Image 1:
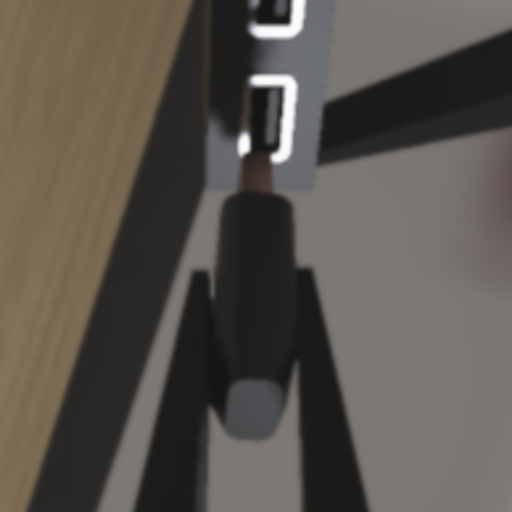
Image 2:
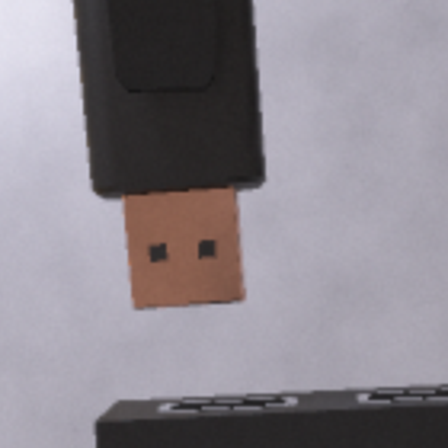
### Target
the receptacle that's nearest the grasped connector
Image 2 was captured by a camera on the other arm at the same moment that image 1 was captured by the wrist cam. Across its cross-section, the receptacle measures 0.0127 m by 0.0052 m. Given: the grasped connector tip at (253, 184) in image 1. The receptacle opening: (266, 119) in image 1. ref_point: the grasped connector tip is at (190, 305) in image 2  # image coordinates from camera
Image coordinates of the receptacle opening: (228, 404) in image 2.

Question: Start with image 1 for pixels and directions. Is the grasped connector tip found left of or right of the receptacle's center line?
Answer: left

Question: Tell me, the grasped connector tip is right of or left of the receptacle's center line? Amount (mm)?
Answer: 3 mm left

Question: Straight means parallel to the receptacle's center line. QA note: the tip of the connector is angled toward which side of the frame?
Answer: Right

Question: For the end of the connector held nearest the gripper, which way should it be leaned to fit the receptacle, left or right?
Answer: right

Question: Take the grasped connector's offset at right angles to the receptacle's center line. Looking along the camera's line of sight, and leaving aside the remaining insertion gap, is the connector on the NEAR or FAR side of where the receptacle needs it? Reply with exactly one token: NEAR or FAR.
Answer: FAR

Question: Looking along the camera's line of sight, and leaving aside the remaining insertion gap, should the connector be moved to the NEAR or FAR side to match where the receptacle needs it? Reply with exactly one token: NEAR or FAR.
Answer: NEAR
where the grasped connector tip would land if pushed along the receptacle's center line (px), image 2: (197, 403)
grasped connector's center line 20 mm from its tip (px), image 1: (253, 281)
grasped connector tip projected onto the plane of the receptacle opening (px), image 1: (248, 139)

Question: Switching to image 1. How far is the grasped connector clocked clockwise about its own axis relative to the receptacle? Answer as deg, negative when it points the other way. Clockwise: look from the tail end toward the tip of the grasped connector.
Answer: 3

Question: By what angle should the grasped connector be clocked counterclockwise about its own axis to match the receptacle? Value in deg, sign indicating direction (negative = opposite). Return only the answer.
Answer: 3

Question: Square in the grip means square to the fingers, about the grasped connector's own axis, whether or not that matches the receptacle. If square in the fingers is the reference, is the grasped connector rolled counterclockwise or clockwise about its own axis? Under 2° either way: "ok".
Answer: clockwise
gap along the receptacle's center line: 11 mm
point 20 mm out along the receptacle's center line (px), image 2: (216, 214)

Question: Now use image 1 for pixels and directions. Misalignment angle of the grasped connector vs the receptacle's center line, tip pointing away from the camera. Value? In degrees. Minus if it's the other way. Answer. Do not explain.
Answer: -1
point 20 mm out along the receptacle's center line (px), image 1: (277, 206)
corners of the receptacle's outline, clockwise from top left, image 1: (251, 83), (287, 83), (281, 154), (247, 154)

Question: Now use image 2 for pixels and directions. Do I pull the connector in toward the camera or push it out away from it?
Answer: Pull it in toward the camera, 3 mm.

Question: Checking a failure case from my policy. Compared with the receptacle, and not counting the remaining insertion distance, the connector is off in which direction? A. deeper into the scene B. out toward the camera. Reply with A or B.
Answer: A
